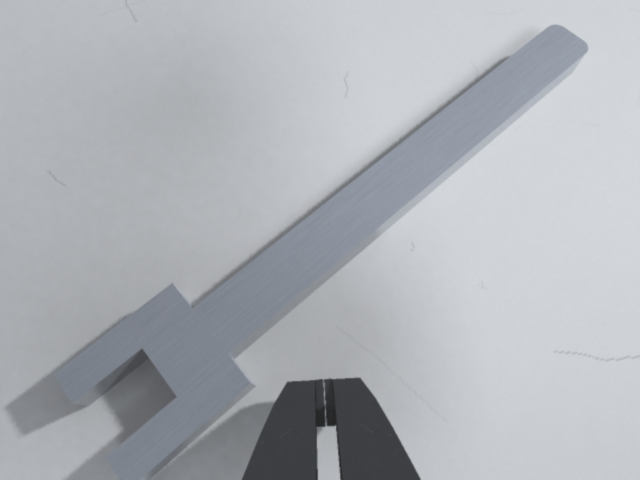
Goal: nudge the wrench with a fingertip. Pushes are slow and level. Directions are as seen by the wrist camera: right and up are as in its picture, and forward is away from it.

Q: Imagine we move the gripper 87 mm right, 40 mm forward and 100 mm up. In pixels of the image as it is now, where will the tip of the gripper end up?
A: (571, 66)

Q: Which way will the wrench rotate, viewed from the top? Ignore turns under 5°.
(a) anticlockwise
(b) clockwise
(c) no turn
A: c
